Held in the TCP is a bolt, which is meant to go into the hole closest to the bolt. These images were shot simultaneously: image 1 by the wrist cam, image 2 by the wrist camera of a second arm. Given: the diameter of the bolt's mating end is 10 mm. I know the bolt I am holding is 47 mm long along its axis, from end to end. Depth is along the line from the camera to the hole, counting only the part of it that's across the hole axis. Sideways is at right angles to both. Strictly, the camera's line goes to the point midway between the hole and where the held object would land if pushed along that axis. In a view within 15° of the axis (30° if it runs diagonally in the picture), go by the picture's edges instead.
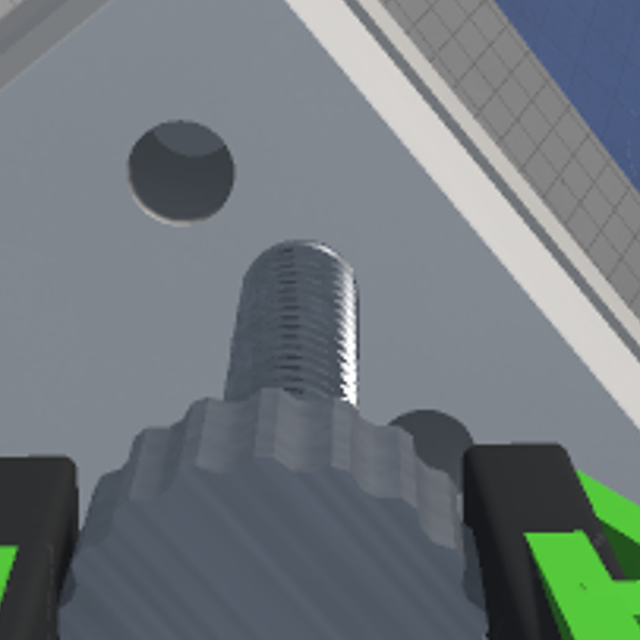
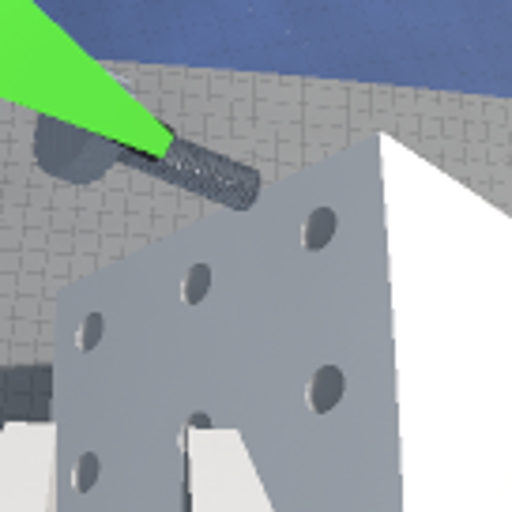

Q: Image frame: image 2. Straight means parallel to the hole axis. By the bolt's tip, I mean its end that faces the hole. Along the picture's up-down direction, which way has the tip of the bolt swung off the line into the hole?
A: Upward

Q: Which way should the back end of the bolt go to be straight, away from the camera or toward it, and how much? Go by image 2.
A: Toward the camera, 3 degrees.

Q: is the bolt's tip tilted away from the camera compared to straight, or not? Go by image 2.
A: no

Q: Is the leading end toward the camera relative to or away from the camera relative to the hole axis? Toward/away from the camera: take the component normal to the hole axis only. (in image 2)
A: toward

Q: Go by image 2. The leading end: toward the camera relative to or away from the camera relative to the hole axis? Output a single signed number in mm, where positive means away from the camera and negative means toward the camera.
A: -12.1
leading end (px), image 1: (300, 292)
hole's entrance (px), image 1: (180, 173)
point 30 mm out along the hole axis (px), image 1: (159, 268)
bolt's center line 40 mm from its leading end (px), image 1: (277, 574)
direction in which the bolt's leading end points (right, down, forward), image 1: [0.04, -0.24, 0.97]
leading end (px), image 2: (247, 190)
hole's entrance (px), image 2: (318, 228)
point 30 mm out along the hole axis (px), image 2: (231, 181)
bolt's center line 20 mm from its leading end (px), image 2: (175, 160)
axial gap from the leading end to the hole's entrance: 34.4 mm
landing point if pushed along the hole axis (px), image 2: (349, 246)
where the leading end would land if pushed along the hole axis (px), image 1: (295, 178)

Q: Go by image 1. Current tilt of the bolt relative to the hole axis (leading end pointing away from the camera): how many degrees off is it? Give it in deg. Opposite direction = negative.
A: -5

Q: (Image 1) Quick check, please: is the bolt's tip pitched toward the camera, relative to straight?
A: Yes
